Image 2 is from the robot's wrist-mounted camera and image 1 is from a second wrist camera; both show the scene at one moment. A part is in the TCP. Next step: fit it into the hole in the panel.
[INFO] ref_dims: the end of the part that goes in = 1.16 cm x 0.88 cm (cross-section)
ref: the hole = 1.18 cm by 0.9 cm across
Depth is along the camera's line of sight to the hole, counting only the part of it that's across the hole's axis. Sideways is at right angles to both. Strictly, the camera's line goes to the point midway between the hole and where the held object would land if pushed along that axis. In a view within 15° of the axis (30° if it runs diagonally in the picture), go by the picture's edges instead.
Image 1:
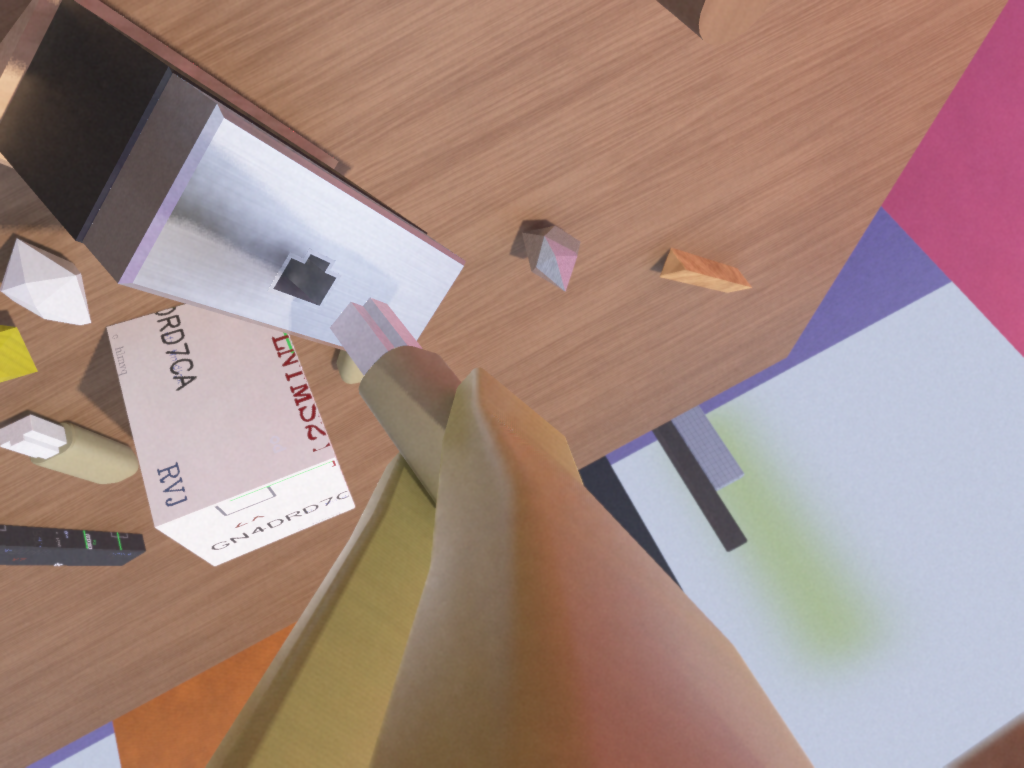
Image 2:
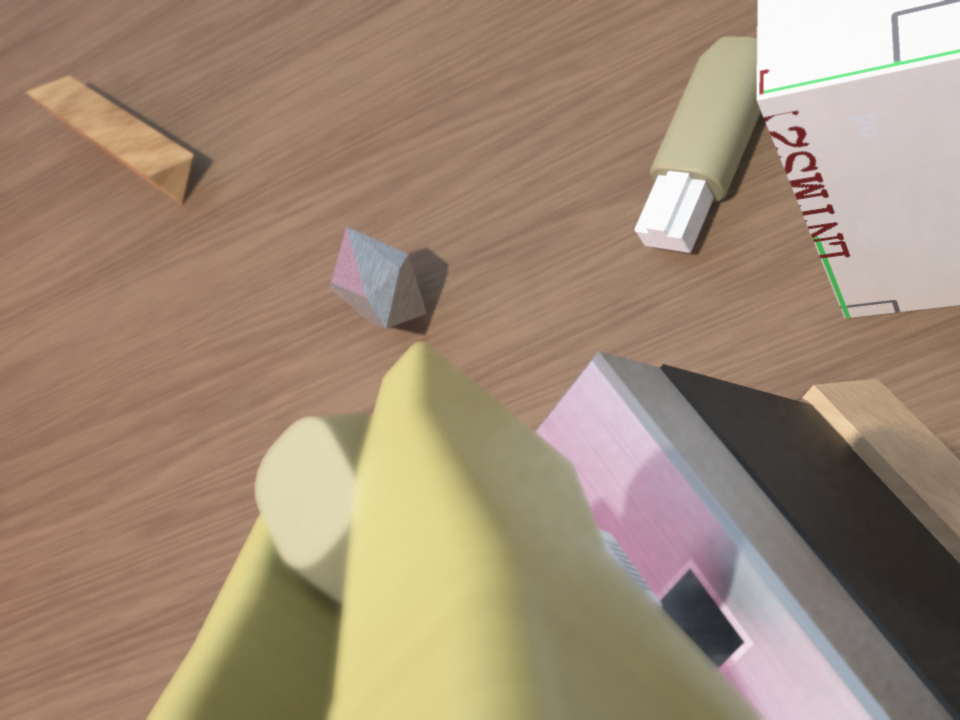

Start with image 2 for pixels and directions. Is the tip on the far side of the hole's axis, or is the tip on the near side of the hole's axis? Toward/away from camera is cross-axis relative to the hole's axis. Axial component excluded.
far side

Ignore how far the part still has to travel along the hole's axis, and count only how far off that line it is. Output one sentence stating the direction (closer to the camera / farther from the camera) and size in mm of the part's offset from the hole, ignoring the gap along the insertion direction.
The part is 3 mm farther from the camera.

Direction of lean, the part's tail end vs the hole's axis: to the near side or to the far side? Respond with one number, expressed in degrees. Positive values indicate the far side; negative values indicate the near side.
-8

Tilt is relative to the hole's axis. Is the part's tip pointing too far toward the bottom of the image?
Yes

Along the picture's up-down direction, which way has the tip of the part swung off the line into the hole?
Downward
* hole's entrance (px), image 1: [306, 282]
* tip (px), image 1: [360, 320]
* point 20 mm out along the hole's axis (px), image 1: [366, 334]
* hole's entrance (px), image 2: [700, 621]
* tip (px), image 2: [617, 586]
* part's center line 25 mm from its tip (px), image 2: [496, 549]
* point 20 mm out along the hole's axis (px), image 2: [599, 621]
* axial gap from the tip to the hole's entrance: 12 mm
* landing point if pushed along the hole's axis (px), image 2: [676, 588]
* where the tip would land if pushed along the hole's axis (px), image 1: [325, 291]
